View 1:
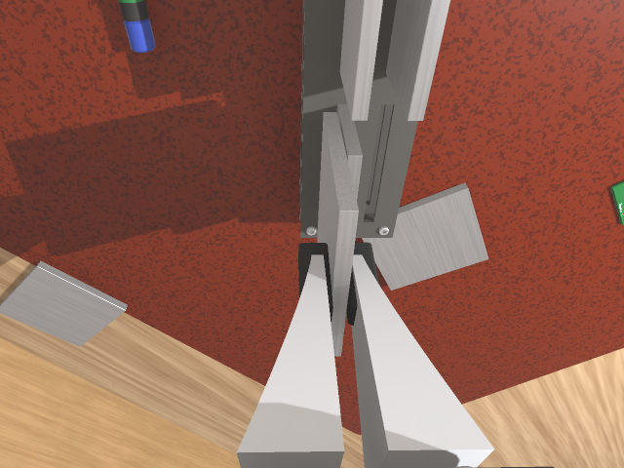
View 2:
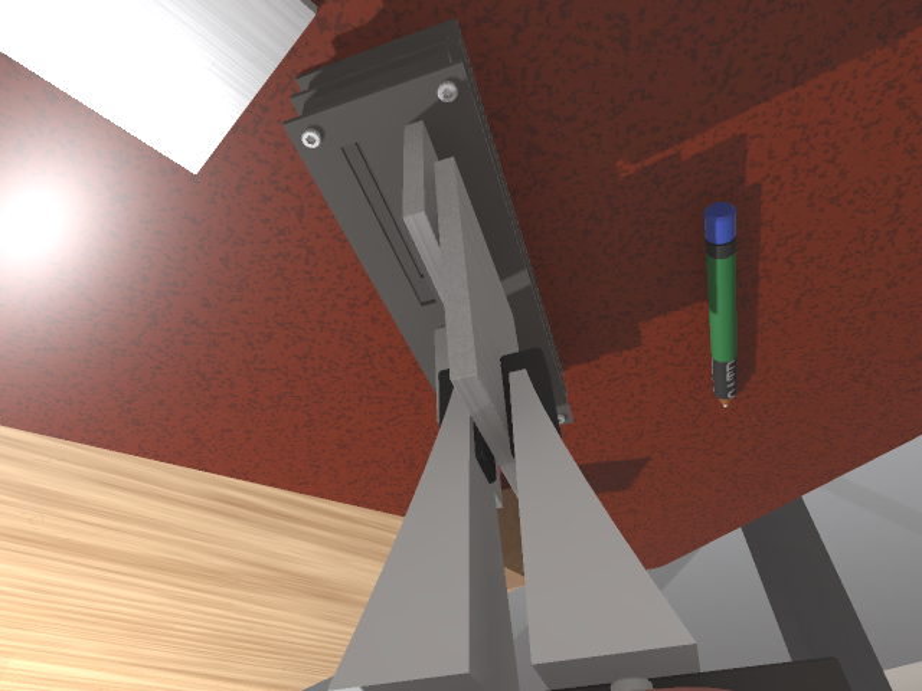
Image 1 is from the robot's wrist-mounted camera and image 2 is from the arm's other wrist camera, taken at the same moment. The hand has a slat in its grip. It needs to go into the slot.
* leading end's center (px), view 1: x=325, y=182
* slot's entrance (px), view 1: x=377, y=170
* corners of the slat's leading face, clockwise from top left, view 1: x=323, y=111, x=336, y=111, x=327, y=239, x=317, y=239
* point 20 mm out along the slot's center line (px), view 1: x=384, y=196
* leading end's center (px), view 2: x=478, y=248
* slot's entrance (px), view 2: x=394, y=234
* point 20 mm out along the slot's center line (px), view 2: x=392, y=278
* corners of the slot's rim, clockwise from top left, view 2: x=340, y=147, x=359, y=141, x=436, y=302, x=421, y=306
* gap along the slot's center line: 14.1 mm
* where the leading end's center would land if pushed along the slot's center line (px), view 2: x=475, y=218
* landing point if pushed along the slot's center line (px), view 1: x=323, y=164
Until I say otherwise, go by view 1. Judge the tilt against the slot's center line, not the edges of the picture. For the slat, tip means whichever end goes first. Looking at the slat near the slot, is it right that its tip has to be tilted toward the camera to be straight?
Yes
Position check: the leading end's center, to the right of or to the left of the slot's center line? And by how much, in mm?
23.2 mm left
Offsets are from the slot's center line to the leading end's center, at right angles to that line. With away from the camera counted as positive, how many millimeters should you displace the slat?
9.1 mm
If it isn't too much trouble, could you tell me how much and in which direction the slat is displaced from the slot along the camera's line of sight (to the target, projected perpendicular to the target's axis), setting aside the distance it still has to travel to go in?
9.1 mm toward the camera
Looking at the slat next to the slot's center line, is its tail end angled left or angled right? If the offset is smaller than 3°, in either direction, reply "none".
none
